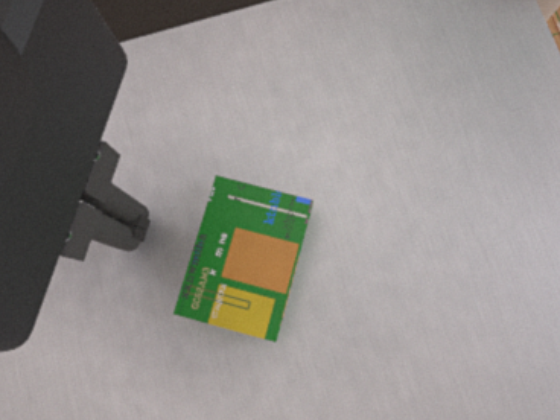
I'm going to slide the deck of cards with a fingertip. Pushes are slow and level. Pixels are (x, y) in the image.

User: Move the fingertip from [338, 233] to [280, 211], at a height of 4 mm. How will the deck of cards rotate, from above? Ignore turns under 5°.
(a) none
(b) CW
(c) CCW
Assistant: c
